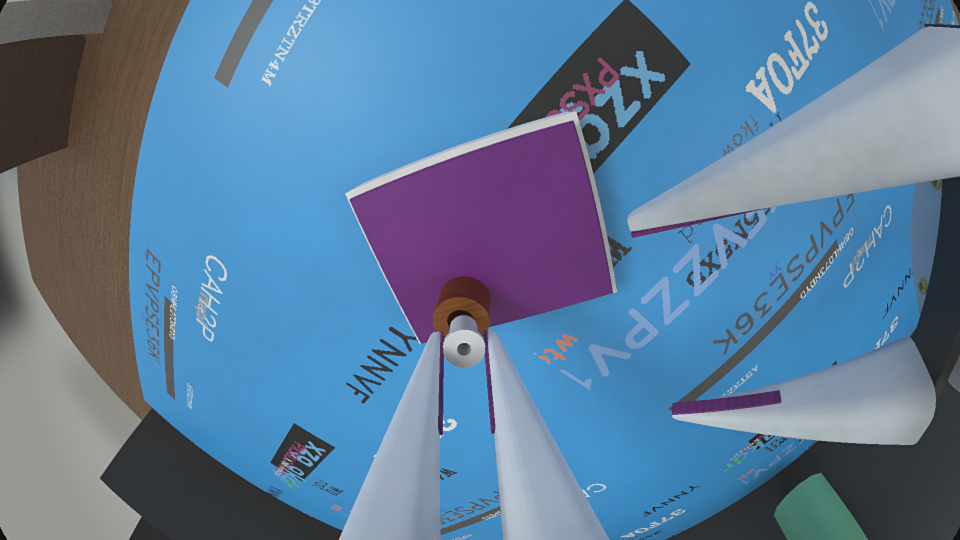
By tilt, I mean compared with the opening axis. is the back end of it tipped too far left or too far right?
right

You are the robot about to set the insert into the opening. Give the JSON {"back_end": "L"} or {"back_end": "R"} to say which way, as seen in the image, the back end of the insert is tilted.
{"back_end": "R"}

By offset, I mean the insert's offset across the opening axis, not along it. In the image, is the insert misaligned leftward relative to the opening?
No

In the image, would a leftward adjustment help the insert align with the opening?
Yes

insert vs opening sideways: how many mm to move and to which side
1.2 mm, left

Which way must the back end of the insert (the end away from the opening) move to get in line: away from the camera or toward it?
Away from the camera

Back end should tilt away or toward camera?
away

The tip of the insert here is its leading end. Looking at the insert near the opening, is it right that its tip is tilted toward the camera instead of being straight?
No
